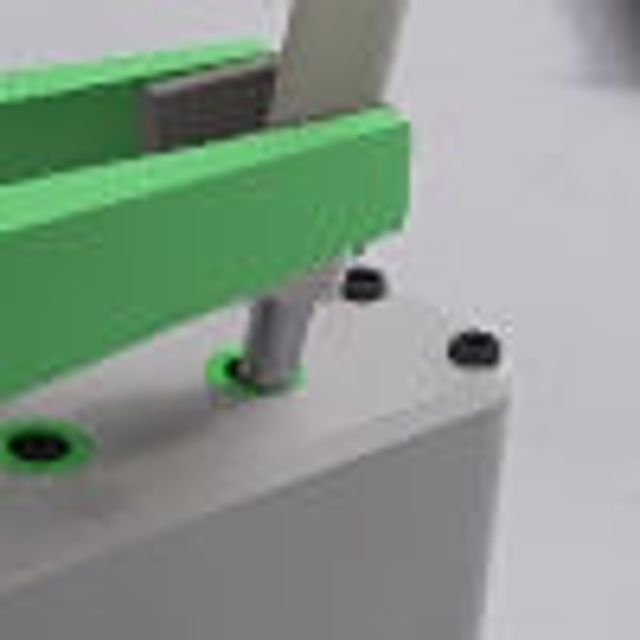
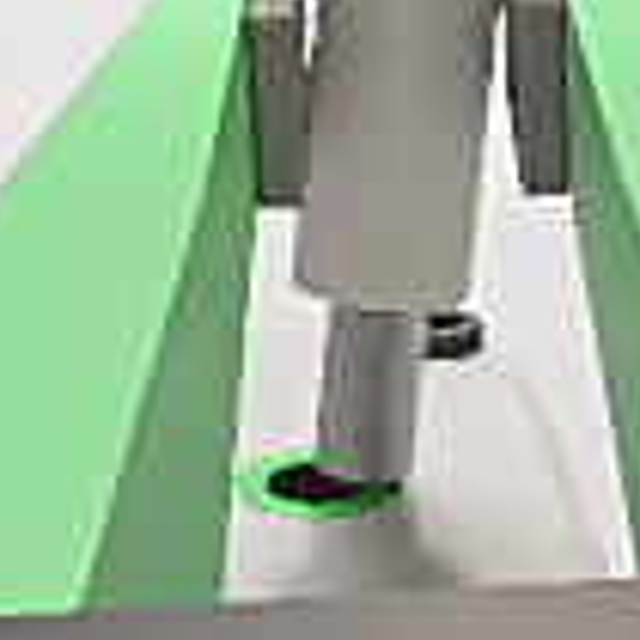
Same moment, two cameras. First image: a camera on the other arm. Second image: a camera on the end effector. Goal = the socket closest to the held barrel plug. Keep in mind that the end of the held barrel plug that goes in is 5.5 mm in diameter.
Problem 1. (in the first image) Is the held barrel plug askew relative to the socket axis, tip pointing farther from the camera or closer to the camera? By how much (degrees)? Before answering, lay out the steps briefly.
If it were straight, the held barrel plug would be seen about 62° from end-on
It's seen about 60° from end-on
Its top leans 62 - 60 = 2° closer to the camera, so its tip points farther from the camera
So: 2° farther
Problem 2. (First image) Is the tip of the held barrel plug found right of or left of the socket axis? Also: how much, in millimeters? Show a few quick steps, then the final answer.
Tip at (265, 379), socket at (254, 371)
Gap along the axis ≈ 0.4 mm
Pushed straight in, it lands at (265, 383)
Its miss has a component of 11.5 px right
Scale that way ≈ 10.78 px/mm
Offset = 11.5 / 10.78 = 1.1 mm
So: 1.1 mm right
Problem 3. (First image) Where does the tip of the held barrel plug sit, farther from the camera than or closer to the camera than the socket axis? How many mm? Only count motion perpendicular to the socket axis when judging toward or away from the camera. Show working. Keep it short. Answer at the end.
The first image: tip at (265, 379), socket at (254, 371)
The second image: tip at (362, 479), socket at (318, 482)
Let g be the gap along the axis, d the offset away from the first image's camera, and s the offset to the right in the first image
s ≈ 1.1 mm
In the first image it looks -0.7 mm out along the axis: 0.88 g + 0.47 d = -0.7
In the second image it looks 2.4 mm across the axis (right is positive): -0.78 d + 0.63 s = 2.4
Solving: g = 0.4 mm, d = -2.2 mm
So: 2.2 mm closer
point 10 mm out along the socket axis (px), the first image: (262, 274)
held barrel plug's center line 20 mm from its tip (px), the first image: (308, 189)
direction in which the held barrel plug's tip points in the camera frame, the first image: [-0.19, 0.81, 0.56]
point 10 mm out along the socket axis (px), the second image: (315, 312)
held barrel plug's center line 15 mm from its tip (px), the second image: (387, 215)
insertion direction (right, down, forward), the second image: [0.00, 0.98, 0.21]
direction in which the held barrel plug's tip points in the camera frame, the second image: [-0.10, 0.99, 0.13]
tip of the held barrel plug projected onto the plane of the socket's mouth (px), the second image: (362, 485)
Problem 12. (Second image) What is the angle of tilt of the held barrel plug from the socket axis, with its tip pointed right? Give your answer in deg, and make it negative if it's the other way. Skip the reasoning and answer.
-6
